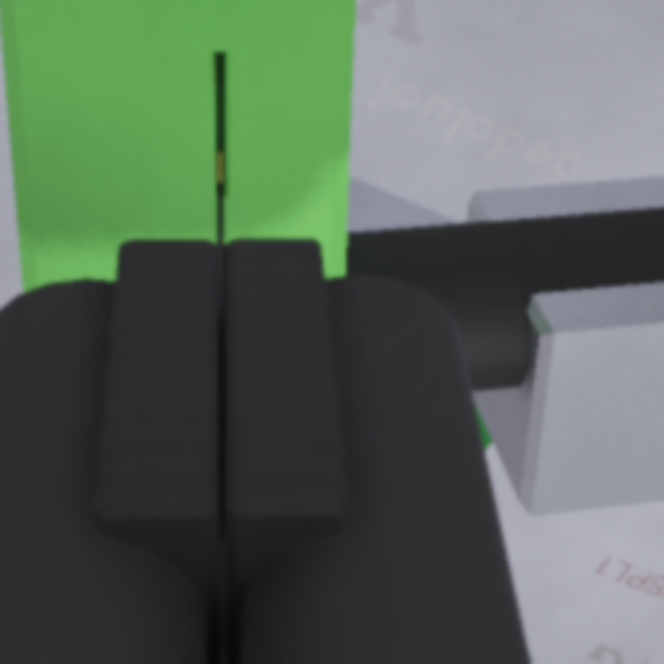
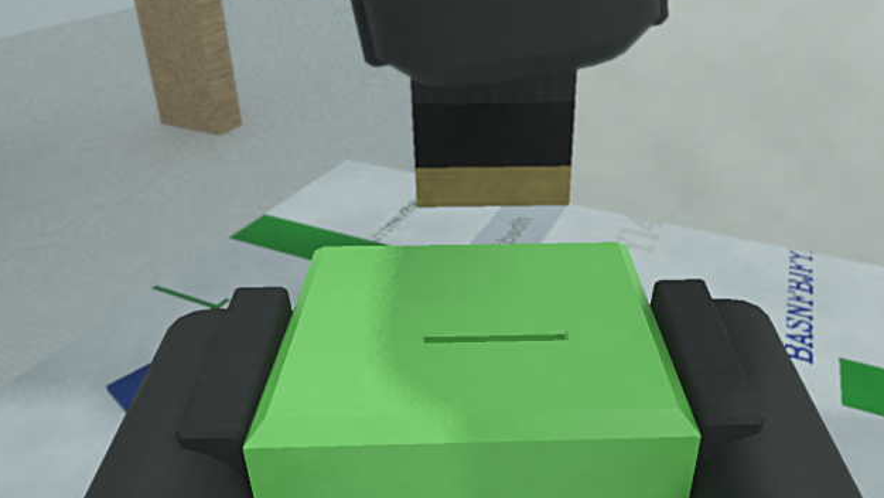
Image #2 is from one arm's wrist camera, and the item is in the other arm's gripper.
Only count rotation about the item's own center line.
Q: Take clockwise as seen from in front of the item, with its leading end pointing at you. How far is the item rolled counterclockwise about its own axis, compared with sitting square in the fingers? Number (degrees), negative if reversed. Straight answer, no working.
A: 0
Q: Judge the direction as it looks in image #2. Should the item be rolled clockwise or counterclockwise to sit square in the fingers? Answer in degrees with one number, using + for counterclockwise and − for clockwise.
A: 0
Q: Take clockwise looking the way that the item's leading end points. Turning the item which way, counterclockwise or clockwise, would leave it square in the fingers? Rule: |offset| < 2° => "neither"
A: neither
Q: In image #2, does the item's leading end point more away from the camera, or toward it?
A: away
